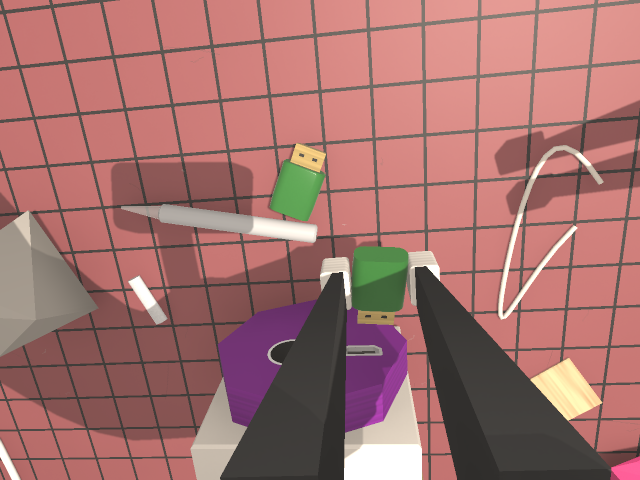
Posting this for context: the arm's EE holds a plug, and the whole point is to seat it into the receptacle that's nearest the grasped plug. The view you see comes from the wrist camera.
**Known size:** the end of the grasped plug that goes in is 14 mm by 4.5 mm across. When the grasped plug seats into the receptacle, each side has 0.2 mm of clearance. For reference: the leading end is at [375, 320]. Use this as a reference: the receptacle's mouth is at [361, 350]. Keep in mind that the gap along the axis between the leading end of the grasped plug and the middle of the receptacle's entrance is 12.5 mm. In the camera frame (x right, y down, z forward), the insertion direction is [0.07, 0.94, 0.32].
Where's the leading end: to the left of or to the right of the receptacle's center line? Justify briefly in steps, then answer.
Leading end at [375, 320], receptacle at [361, 350]
Gap along the axis ≈ 12.5 mm
Pushed straight in, it lands at [376, 347]
Its miss has a component of 15.2 px to the right
Scale that way ≈ 2.49 px/mm
Offset = 15.2 / 2.49 = 6.1 mm
Answer: Right
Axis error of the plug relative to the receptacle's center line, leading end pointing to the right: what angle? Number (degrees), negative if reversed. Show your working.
Leading end at [375, 320]
30 mm back along its center line: [380, 259]
If it were straight, that would be at [372, 249]
The difference has a component of 7.1 px to the right
At about 2.75 px/mm, that's 7.1 / 2.75 = 2.6 mm
Its rear end leans asin(2.6 / 30) = 5° that way, so its leading end points to the left
Answer: -5
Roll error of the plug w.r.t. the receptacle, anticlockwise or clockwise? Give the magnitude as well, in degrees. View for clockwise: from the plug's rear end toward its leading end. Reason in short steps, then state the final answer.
Across its leading end, its midline runs from [357, 319] to [393, 321]
Matched to the receptacle, that would run from [357, 319] to [393, 321]
So it's rolled about 0°
Answer: 0°
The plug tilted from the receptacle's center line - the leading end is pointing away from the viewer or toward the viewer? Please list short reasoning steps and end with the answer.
If it were straight, the plug would be seen about 61° from end-on
It's seen about 46° from end-on
Its rear end leans 61 - 46 = 15° toward the viewer, so its leading end points away from the viewer
Answer: Away
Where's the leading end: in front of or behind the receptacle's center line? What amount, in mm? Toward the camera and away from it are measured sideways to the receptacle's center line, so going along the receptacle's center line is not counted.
Behind, 1.6 mm
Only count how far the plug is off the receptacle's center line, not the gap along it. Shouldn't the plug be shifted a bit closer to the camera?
Yes
